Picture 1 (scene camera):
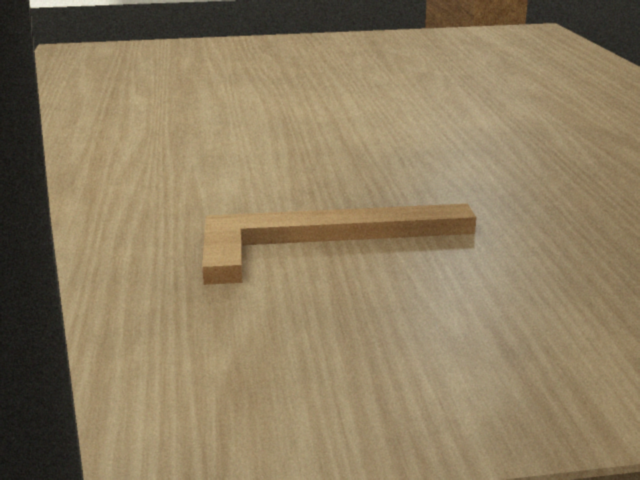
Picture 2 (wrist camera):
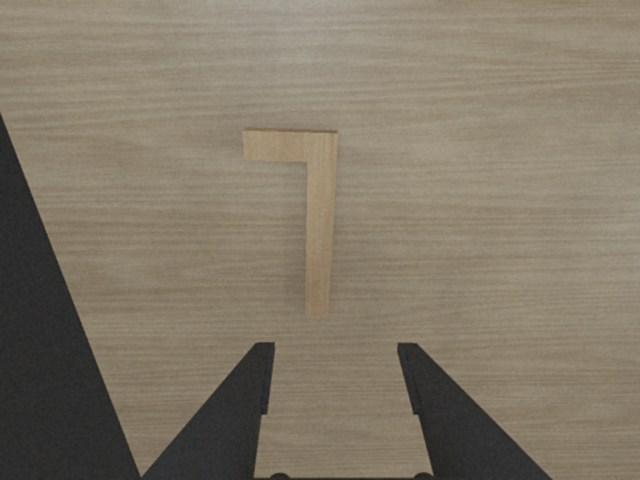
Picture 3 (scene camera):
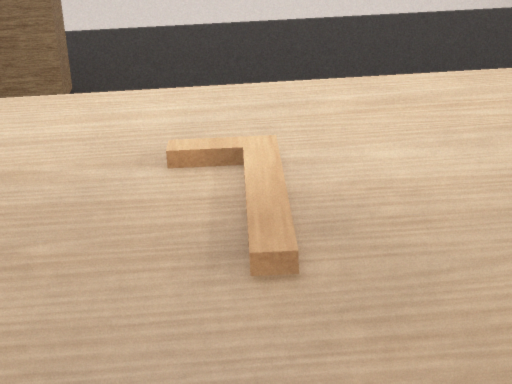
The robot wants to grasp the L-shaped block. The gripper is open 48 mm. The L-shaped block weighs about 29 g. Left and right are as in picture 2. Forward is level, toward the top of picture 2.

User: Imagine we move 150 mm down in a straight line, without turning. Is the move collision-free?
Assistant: Yes
